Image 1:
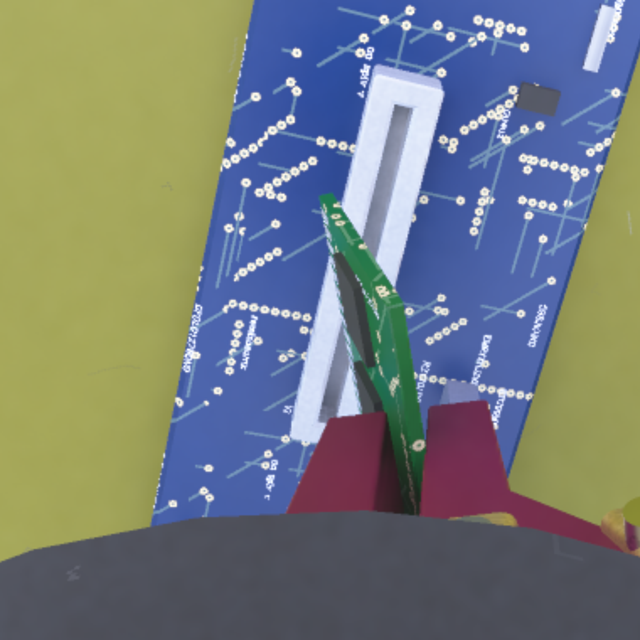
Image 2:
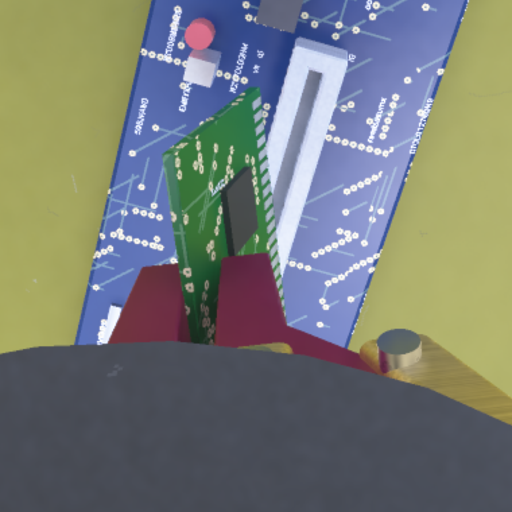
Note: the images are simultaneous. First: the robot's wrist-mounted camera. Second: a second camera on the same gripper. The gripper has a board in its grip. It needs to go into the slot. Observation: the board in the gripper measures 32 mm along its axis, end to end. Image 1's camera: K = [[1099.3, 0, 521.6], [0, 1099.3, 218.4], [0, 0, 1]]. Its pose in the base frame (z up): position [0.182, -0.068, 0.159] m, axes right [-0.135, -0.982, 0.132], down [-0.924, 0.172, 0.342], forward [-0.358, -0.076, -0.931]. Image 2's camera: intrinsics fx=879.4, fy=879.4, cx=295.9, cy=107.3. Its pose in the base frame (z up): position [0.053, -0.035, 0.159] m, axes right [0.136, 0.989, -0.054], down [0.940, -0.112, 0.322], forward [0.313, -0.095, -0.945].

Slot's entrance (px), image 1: [363, 274]
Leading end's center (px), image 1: [358, 374]
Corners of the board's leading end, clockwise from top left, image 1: [319, 199], [332, 196], [391, 526], [380, 530]
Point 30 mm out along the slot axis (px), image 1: [362, 371]
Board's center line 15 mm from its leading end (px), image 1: [388, 436]
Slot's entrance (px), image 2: [278, 198]
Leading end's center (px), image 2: [272, 237]
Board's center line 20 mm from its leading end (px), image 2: [227, 297]
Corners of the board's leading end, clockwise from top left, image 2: [250, 90], [260, 89], [293, 373], [283, 372]
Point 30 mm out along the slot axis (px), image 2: [264, 280]
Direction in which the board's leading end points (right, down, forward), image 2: [0.29, -0.28, 0.92]
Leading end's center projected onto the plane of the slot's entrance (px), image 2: [282, 179]
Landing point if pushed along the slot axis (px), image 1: [359, 299]

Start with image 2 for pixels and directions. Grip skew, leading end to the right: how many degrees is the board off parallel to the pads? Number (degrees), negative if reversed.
19

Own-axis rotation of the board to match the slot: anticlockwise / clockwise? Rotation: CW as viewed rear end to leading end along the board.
Clockwise

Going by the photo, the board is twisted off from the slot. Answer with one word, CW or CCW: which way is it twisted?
CCW

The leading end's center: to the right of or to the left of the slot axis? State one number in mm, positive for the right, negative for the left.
0

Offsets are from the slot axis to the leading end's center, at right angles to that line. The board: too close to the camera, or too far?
Too close

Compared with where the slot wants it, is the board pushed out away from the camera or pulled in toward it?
Pulled in

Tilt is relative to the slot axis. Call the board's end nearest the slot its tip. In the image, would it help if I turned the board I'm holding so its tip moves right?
No

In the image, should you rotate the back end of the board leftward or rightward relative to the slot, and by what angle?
Rightward, 14°

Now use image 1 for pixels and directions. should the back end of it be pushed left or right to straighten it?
left

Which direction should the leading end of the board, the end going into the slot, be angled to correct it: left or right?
right
